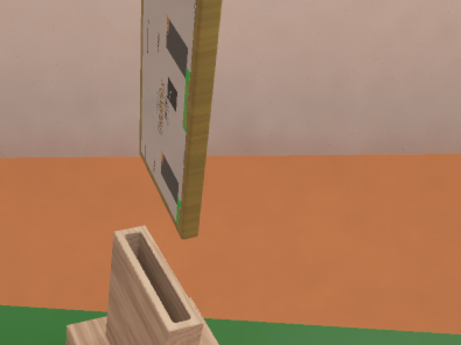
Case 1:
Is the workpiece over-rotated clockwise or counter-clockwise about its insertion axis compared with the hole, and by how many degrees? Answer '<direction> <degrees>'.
clockwise 3
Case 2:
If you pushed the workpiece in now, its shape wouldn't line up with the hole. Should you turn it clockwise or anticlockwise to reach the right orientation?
Turn it anticlockwise.
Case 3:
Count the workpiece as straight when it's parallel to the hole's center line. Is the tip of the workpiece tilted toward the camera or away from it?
away
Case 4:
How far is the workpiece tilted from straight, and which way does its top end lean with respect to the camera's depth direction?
7 degrees, top end toward the camera
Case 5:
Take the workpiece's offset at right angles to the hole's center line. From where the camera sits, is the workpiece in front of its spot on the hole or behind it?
behind
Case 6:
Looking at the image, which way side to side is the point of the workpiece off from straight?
Right
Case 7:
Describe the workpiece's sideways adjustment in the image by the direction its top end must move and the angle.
Right, 3°
